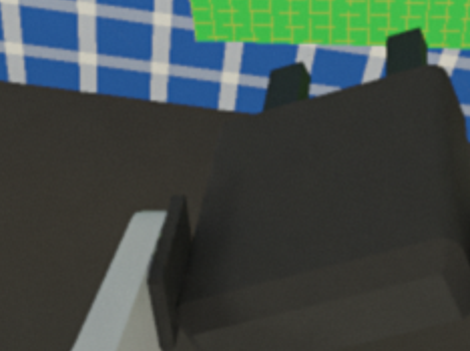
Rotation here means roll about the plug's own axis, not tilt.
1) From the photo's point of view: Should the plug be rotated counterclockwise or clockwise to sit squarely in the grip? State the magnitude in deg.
19° clockwise
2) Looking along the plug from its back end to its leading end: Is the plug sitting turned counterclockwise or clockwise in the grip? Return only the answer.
counterclockwise
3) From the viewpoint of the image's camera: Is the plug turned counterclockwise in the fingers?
yes
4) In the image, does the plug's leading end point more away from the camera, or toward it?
away
